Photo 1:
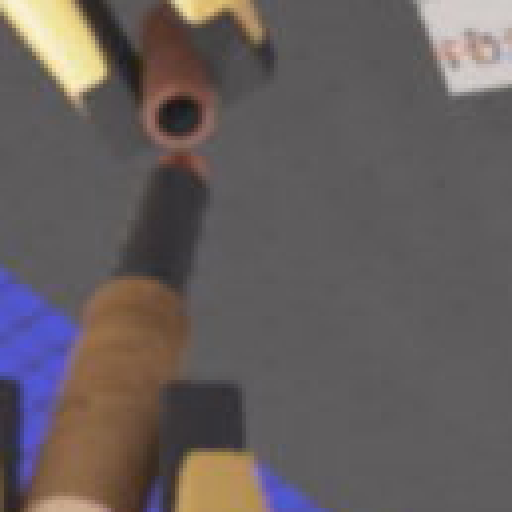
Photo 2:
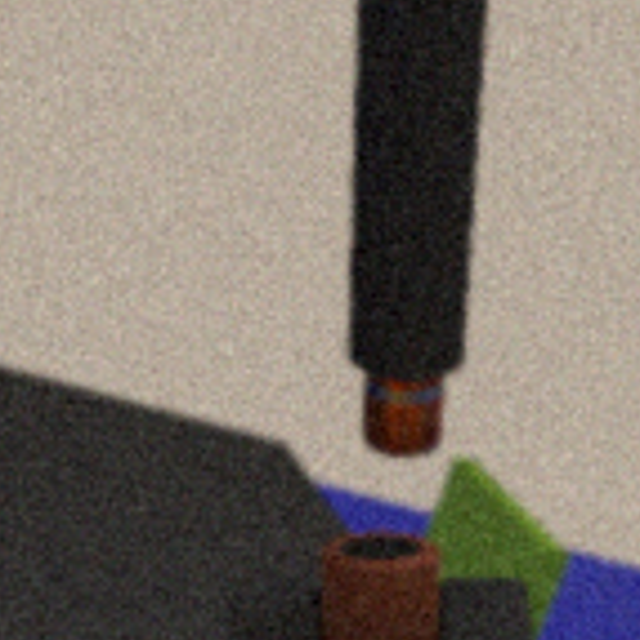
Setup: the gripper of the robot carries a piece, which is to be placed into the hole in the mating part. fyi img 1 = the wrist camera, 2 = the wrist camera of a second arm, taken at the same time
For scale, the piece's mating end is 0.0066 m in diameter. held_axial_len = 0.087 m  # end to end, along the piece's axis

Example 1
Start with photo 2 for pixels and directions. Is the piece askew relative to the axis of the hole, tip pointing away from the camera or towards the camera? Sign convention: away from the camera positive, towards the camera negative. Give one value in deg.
+14
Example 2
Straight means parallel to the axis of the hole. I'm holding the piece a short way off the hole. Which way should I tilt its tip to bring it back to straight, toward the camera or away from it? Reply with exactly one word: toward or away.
toward
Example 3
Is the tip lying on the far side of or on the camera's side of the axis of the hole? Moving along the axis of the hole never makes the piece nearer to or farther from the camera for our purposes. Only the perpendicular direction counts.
far side
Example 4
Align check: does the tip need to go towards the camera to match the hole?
yes
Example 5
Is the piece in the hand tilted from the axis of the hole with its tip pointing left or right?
left
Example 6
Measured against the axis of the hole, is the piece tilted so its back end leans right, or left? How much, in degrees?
right, 2 deg
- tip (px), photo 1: (181, 173)
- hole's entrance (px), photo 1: (179, 117)
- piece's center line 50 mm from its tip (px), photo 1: (129, 354)
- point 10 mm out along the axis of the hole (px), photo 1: (182, 158)
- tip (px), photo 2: (402, 440)
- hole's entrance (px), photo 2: (380, 547)
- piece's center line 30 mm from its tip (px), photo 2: (419, 74)
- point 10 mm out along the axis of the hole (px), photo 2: (380, 428)
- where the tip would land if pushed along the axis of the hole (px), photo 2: (401, 537)
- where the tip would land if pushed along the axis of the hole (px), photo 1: (179, 138)
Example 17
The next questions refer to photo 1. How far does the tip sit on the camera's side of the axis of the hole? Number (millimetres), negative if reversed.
-3
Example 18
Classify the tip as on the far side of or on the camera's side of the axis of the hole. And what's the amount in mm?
far side, 3 mm
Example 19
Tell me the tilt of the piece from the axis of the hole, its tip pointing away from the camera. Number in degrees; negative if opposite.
+11
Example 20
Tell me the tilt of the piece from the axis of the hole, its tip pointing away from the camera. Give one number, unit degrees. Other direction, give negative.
+11
